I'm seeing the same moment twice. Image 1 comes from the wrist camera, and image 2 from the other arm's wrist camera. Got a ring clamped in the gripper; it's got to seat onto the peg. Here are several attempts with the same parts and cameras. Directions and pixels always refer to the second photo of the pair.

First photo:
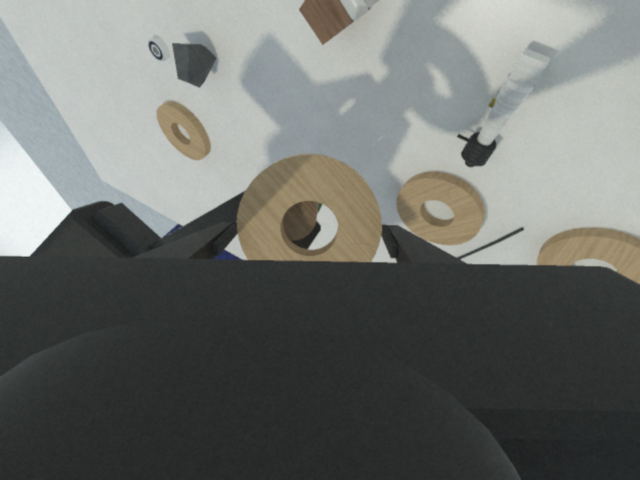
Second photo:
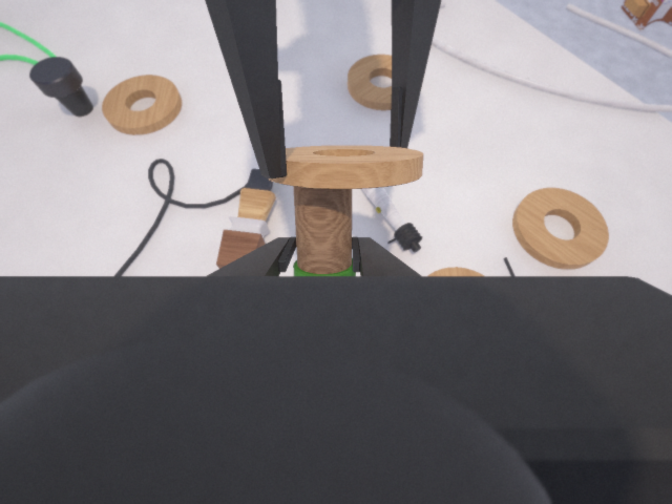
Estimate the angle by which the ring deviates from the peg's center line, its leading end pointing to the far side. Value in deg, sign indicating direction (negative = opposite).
0
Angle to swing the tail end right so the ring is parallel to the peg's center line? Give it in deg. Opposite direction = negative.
0
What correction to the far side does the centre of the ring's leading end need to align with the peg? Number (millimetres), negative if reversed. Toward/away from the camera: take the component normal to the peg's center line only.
-3.6

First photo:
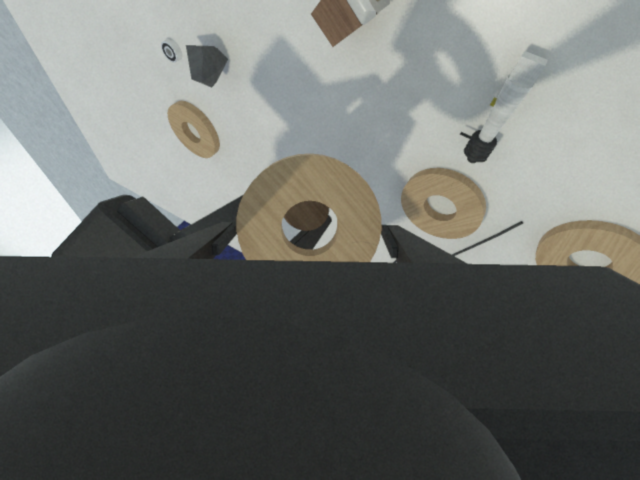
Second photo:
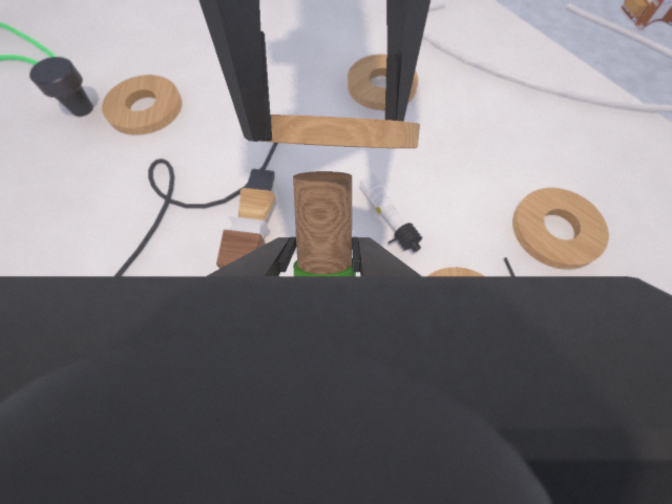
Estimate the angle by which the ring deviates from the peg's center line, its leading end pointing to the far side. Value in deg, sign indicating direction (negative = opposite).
-3
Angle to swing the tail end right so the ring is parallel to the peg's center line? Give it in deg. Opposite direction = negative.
-3
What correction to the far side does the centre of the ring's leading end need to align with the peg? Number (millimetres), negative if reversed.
+1.1

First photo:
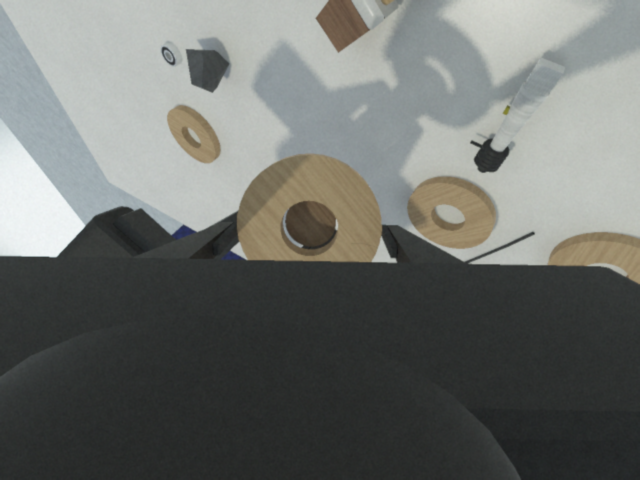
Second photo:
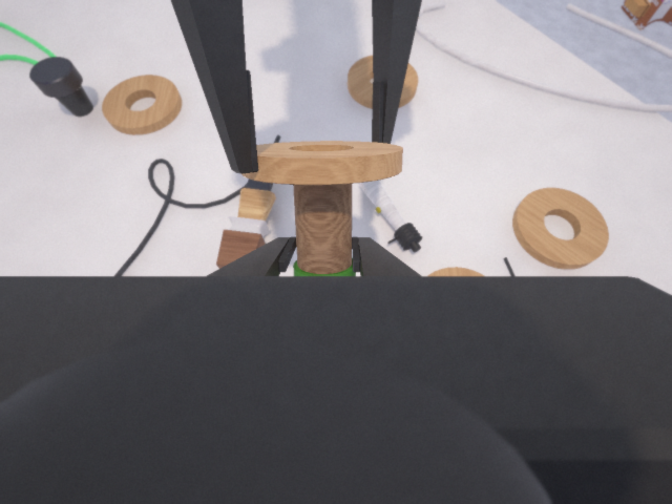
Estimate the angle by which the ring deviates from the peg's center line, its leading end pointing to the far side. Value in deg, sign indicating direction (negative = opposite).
0
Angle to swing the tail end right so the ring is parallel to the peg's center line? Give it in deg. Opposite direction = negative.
0
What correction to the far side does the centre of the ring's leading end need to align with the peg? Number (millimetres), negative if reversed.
-0.2

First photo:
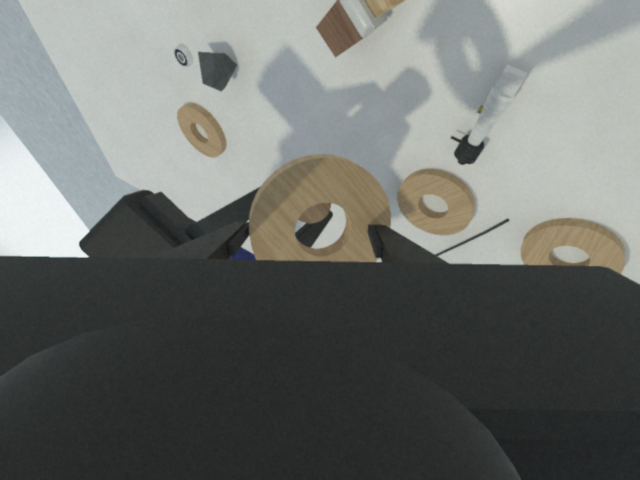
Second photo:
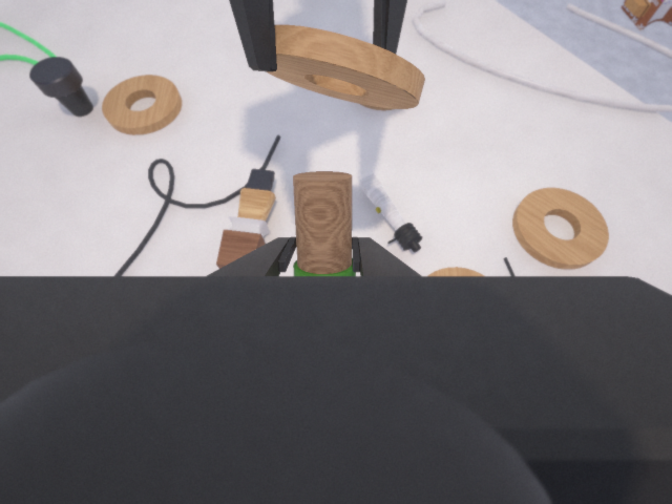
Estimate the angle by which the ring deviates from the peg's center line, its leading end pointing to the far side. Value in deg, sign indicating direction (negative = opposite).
-7
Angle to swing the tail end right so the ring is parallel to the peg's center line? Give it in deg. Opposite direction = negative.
-14
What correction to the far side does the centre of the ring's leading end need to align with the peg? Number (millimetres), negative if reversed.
-2.7

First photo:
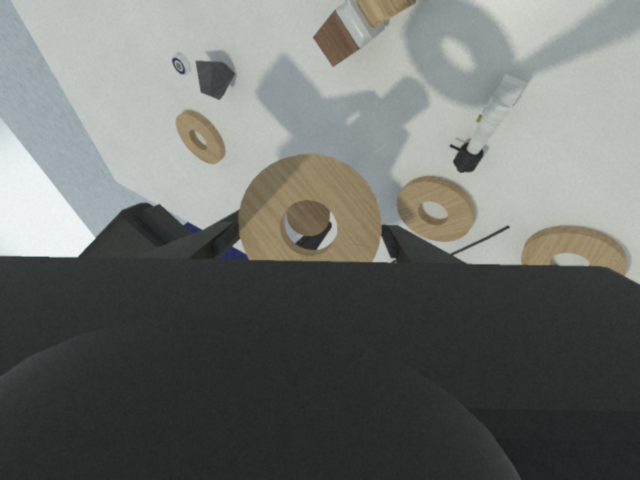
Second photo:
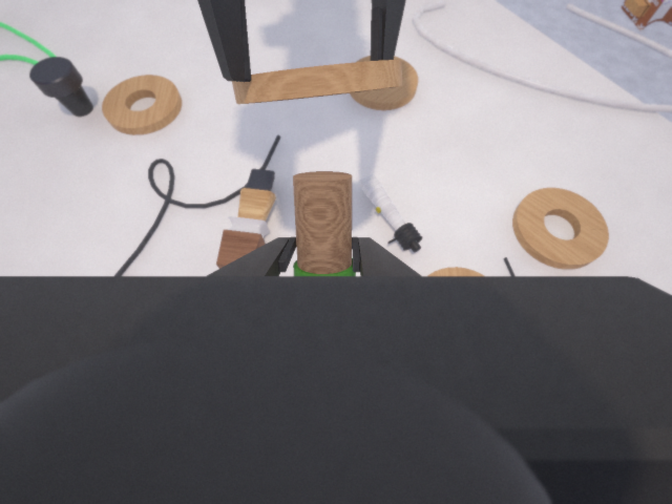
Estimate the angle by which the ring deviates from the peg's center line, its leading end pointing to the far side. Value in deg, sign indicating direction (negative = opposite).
+3
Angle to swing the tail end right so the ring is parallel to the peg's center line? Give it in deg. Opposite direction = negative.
+6
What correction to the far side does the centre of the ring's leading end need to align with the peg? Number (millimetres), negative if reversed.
-4.9

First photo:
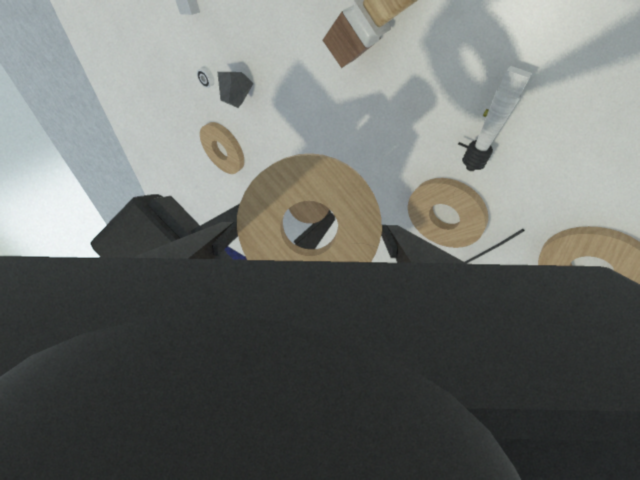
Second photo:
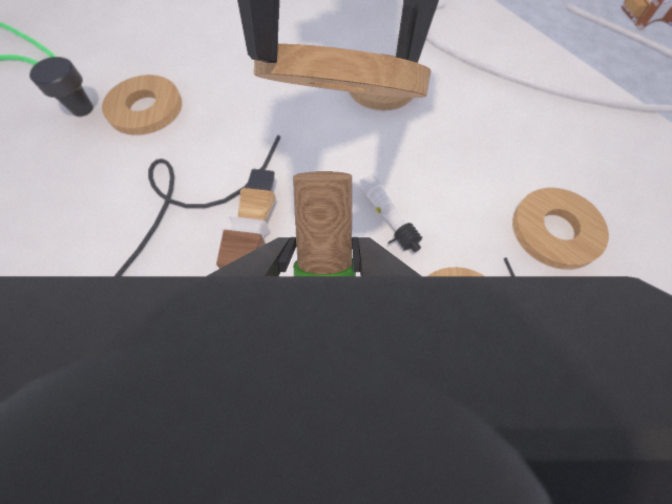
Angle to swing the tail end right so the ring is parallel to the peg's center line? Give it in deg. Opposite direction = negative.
-7
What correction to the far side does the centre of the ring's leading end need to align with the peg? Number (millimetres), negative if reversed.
-0.2
